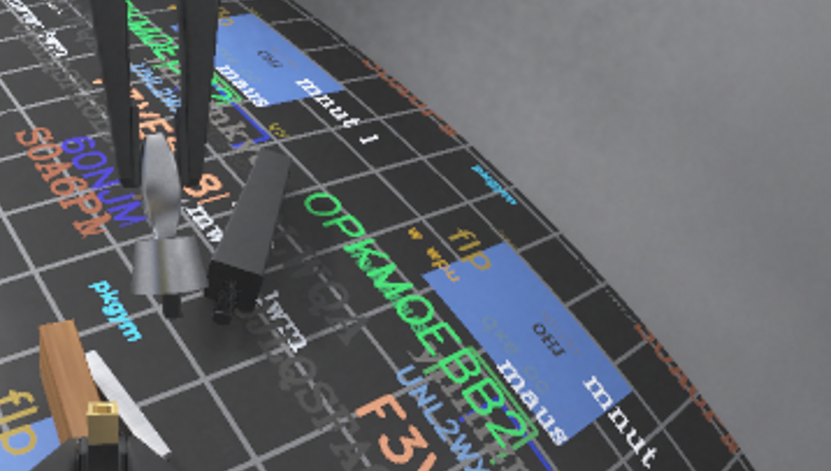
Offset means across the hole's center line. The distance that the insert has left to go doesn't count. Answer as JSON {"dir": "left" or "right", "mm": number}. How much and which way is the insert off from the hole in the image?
{"dir": "right", "mm": 18.3}
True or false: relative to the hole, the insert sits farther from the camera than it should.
False
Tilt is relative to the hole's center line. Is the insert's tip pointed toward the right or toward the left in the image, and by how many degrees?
Toward the right, 5°
